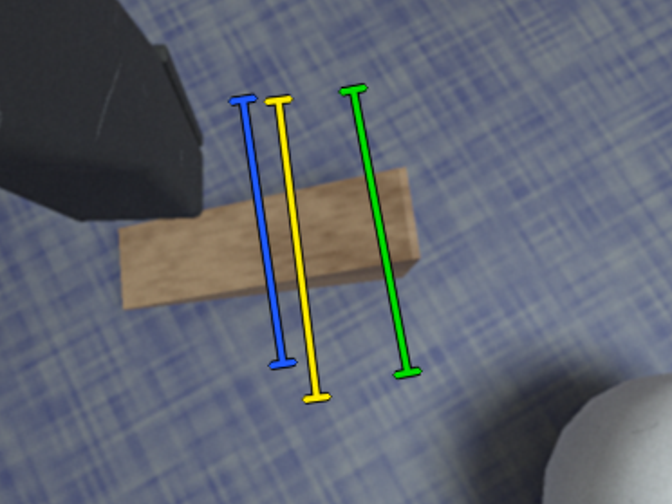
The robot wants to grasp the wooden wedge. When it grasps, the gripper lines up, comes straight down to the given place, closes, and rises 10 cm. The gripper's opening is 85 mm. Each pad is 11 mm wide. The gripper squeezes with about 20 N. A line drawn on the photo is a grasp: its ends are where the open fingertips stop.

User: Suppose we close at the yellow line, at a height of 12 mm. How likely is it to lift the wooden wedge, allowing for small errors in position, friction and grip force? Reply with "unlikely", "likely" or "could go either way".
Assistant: likely
